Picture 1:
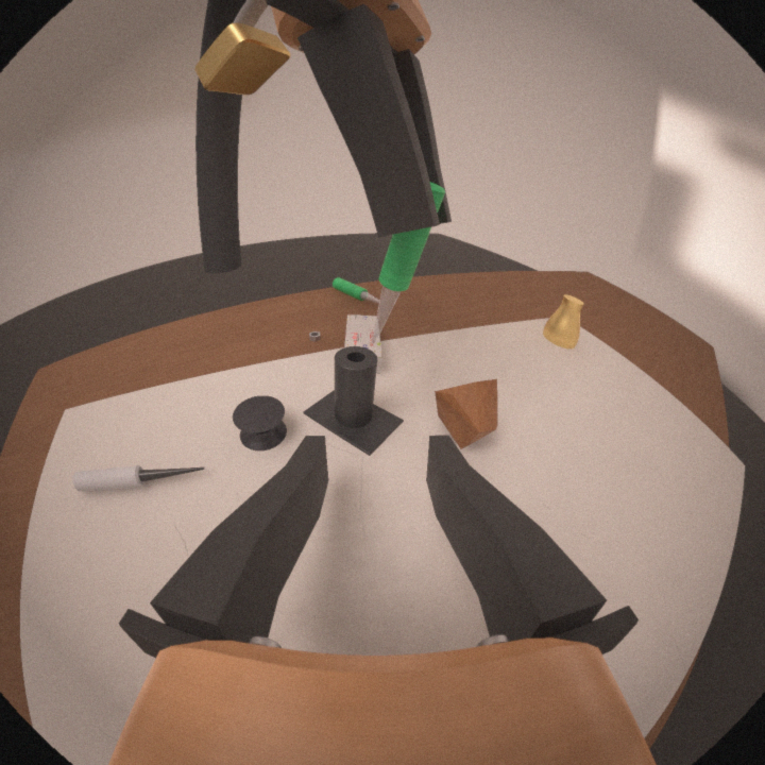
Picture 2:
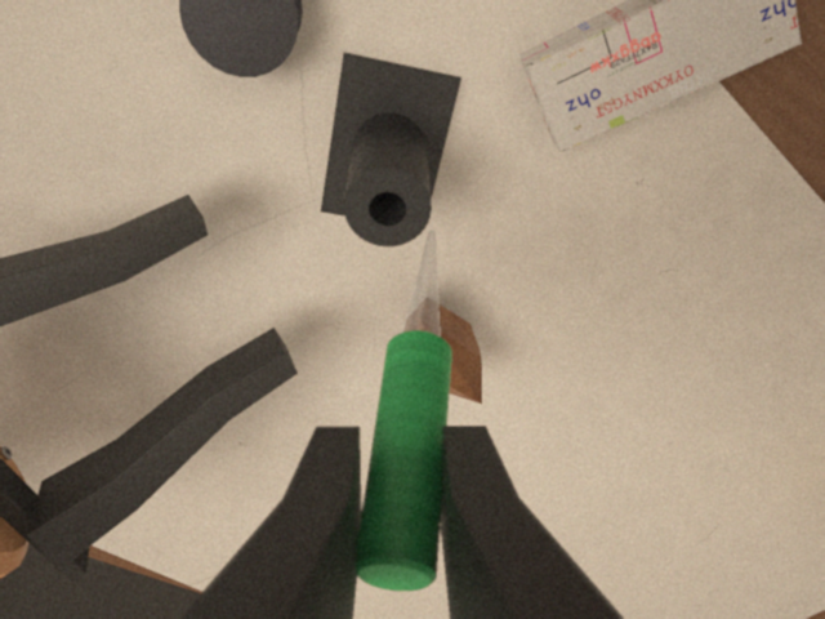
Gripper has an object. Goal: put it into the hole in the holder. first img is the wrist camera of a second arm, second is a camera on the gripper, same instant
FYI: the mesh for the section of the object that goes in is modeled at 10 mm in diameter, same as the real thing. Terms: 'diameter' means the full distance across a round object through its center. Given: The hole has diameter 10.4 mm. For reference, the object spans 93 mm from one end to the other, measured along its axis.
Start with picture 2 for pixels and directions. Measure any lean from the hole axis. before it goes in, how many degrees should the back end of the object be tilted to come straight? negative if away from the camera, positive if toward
+14°
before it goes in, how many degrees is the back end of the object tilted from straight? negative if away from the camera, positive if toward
-14°
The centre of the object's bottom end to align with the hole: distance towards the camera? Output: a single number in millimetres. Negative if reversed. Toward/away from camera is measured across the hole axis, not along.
5.1
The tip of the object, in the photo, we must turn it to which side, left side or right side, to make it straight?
left
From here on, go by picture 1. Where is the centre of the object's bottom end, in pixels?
[373, 342]
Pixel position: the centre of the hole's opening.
[356, 356]
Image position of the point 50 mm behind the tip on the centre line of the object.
[399, 266]
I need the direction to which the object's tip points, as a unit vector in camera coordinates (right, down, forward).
[-0.26, 0.64, 0.73]
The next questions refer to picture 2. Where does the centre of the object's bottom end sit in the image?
[432, 232]
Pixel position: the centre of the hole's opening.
[387, 209]
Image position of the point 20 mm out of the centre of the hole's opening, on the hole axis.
[386, 245]
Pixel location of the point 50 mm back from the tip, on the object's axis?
[415, 383]
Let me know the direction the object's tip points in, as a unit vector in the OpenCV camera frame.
[0.09, -0.75, 0.66]
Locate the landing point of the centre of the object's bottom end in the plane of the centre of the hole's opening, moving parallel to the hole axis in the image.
[431, 224]
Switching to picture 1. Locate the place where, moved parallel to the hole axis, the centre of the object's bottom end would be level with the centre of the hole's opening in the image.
[372, 349]
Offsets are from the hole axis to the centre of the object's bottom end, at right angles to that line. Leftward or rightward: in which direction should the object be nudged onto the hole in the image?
Leftward
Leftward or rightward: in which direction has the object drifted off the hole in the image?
Rightward
